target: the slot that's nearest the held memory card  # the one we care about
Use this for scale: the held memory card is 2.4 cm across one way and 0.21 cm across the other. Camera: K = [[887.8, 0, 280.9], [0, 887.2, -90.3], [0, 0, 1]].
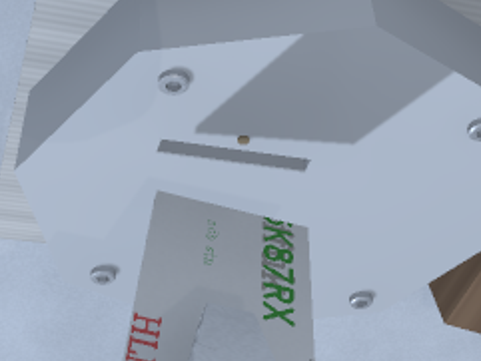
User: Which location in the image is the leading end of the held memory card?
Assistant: (231, 213)
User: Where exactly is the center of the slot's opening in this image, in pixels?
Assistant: (235, 156)
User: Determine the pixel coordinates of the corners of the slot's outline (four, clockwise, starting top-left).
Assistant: (162, 140), (311, 160), (305, 171), (157, 152)
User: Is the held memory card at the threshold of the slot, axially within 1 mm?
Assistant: No
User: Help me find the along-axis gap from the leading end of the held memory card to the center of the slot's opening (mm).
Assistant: 10.6
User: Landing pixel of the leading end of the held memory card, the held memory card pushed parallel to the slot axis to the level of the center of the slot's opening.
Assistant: (229, 155)
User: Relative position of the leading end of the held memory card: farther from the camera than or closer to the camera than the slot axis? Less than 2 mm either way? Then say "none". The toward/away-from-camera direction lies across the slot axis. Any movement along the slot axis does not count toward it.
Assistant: none
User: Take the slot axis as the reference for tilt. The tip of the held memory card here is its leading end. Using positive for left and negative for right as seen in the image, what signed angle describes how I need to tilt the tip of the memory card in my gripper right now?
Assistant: 4°
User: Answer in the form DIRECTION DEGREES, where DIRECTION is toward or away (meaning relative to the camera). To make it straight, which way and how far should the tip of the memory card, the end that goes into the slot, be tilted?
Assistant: toward 18
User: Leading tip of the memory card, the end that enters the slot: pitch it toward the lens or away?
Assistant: Toward the lens
